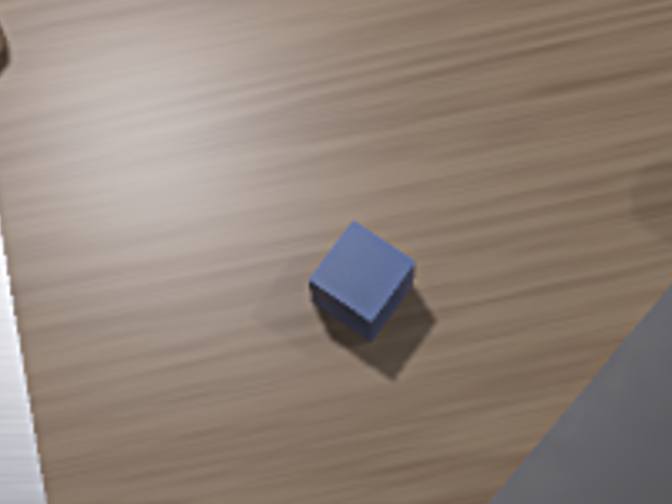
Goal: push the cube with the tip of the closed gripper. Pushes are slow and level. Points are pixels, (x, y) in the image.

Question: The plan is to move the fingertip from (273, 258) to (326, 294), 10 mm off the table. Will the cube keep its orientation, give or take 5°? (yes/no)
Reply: no
